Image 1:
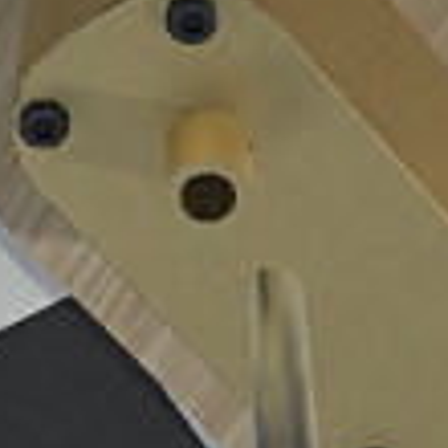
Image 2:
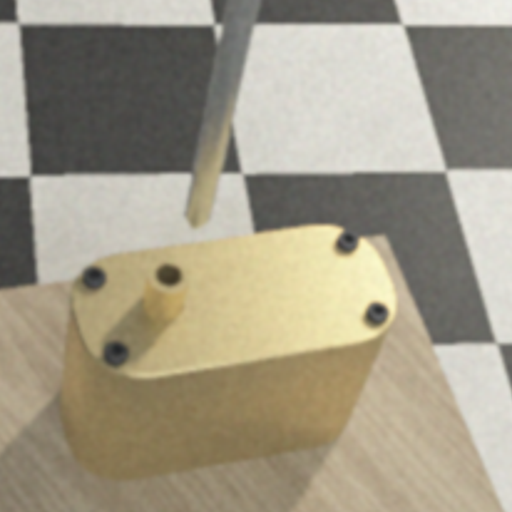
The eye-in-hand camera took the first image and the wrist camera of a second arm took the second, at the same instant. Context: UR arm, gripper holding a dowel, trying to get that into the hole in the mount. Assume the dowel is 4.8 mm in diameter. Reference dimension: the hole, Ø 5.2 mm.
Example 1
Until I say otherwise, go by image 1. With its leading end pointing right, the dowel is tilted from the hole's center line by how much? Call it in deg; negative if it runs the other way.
0.0

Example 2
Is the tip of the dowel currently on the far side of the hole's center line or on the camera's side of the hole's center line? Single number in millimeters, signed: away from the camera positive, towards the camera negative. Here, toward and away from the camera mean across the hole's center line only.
1.9

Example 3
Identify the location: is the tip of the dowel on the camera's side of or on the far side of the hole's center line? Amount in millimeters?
1.9 mm to the far side
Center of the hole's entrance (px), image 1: [207, 197]
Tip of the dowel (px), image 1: [273, 272]
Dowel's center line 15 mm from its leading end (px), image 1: [281, 379]
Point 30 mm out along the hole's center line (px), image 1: [214, 405]
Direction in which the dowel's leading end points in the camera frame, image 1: [-0.01, -0.44, 0.90]
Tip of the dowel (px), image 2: [195, 225]
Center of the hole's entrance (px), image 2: [168, 275]
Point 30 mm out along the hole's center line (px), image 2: [190, 165]
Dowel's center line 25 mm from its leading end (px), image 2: [216, 128]
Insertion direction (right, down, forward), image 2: [-0.10, 0.57, 0.82]
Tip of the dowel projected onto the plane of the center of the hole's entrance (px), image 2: [188, 257]
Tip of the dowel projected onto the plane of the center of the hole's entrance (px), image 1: [268, 212]
